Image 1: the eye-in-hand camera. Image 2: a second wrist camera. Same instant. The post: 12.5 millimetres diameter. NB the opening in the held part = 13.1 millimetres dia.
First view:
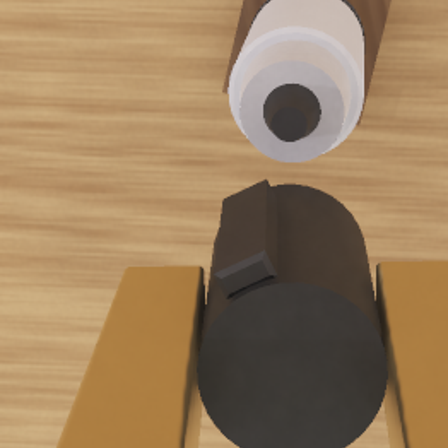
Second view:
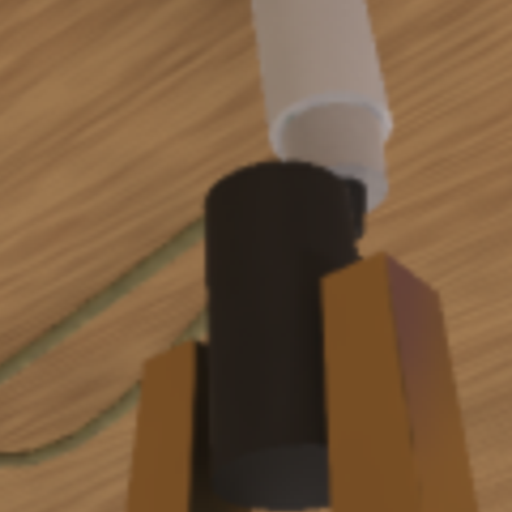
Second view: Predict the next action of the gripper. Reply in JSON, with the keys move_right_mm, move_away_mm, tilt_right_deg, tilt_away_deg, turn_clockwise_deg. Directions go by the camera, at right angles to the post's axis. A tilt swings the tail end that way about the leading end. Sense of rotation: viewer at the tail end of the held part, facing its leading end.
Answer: {"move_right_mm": 7.4, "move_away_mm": 11.5, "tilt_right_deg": 3, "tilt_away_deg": -2, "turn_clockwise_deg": 0}
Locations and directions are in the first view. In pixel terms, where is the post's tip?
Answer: [289, 124]
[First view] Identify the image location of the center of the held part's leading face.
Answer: [289, 257]
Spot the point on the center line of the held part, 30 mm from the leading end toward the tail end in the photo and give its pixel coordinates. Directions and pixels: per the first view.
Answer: [292, 370]
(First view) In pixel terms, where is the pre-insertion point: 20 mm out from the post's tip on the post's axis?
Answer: [278, 175]
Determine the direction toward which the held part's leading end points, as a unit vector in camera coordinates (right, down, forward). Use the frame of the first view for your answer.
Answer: [0.01, -0.19, 0.98]
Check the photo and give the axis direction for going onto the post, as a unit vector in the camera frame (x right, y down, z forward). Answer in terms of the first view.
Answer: [0.07, -0.19, 0.98]
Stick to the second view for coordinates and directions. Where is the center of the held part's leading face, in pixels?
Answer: [277, 201]
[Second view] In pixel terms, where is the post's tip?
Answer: [348, 234]
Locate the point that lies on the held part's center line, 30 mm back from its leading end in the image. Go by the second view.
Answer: [297, 471]
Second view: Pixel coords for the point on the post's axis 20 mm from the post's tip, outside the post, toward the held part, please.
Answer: [376, 390]
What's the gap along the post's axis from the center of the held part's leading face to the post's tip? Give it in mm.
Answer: 2.2 mm
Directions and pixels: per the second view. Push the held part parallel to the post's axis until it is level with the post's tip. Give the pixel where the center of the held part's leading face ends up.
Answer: [275, 185]
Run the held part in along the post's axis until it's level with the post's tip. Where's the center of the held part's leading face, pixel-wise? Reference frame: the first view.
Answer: [290, 251]
